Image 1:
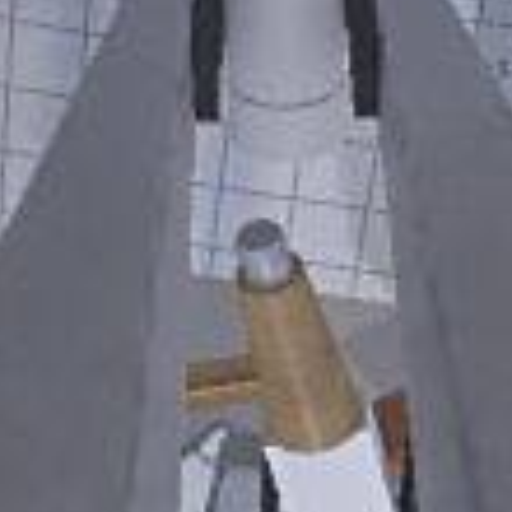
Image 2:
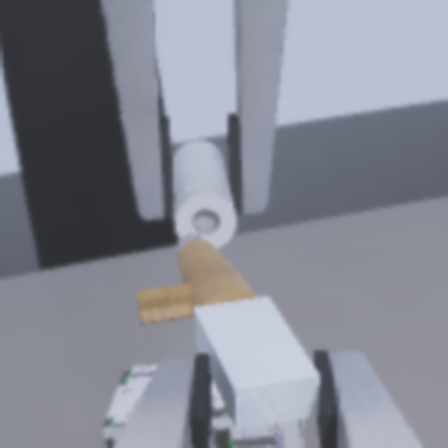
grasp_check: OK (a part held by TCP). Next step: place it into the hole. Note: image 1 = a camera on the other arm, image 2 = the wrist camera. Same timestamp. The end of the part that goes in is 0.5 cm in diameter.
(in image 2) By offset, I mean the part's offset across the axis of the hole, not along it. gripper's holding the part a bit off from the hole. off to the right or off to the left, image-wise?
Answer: to the left
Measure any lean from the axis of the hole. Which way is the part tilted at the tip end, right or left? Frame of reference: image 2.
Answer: Left
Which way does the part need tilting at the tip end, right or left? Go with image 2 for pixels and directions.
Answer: Right
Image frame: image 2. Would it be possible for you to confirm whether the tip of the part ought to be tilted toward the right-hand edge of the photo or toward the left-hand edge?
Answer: It ought to be tilted toward the right-hand edge.
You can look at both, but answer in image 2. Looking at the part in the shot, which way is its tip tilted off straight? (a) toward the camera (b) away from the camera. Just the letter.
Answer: a
